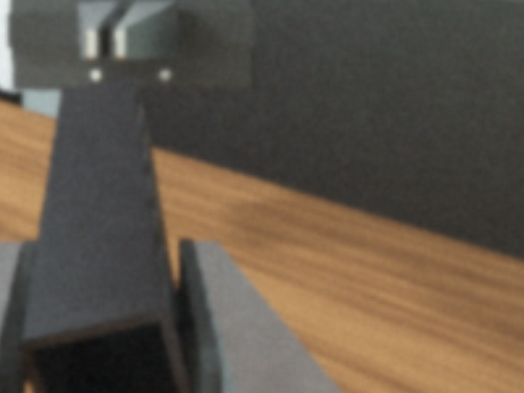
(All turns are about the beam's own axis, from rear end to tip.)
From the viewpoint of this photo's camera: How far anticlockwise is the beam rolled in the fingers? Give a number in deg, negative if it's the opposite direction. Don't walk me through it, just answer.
14
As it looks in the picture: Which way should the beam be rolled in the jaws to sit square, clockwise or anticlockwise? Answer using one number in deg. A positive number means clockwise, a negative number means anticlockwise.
14
